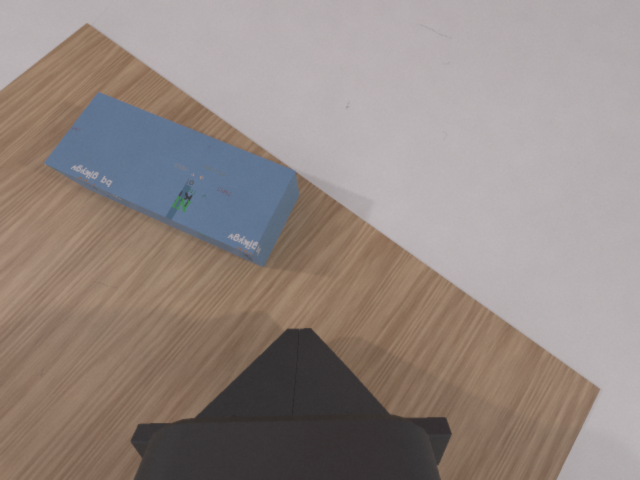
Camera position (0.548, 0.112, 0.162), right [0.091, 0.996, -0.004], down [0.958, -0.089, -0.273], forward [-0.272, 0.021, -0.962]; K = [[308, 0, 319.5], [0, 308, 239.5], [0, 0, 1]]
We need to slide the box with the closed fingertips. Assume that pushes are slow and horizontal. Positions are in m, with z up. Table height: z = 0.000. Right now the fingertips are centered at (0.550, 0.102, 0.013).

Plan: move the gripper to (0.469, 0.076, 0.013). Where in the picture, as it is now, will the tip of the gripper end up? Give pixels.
(240, 179)

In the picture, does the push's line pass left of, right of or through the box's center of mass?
Right of it

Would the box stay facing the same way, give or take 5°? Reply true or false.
false

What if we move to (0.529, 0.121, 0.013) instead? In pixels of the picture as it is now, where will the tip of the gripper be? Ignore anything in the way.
(336, 285)

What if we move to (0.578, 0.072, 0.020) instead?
(233, 410)

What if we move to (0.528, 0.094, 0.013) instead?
(281, 288)
